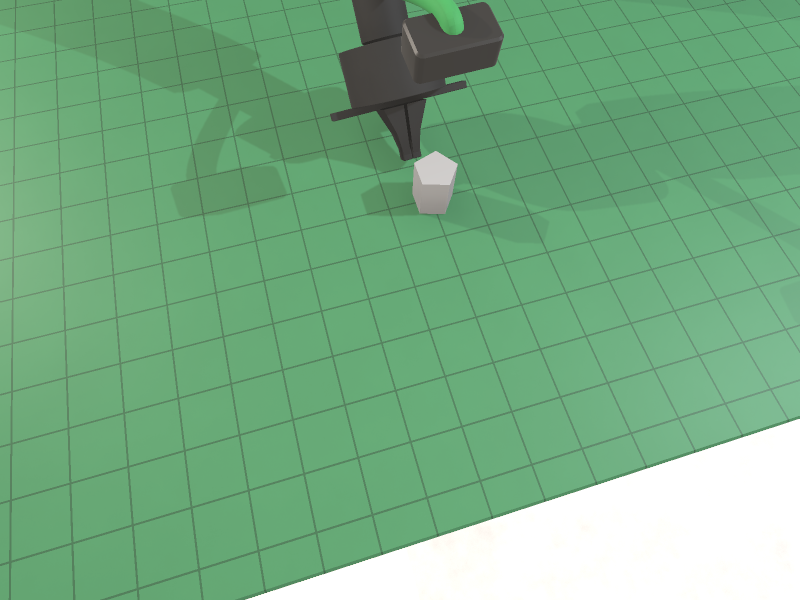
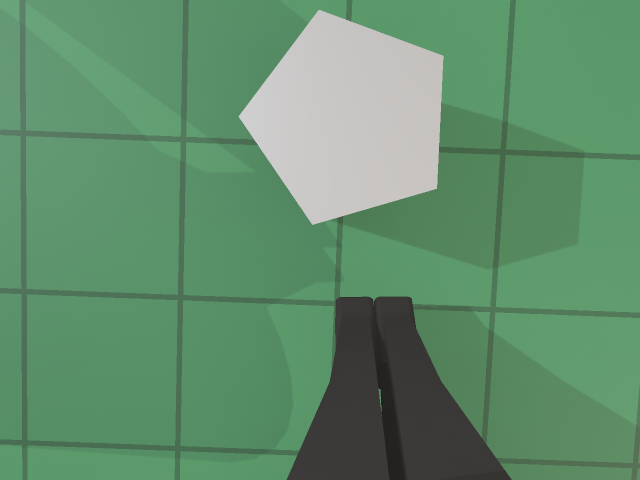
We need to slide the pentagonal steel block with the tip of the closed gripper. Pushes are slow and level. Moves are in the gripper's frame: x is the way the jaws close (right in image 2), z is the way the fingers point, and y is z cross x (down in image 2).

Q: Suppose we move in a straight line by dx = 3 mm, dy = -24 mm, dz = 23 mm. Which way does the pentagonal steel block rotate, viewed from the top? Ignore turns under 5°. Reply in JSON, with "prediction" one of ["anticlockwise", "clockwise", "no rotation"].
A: {"prediction": "anticlockwise"}

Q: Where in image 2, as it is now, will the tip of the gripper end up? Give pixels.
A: (383, 159)
